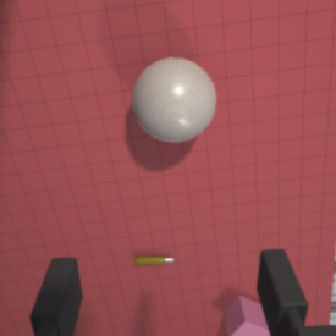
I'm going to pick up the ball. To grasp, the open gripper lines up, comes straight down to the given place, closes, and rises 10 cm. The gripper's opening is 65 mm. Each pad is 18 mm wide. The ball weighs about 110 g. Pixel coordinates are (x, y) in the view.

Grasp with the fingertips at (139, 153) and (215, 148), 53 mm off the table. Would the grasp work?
No
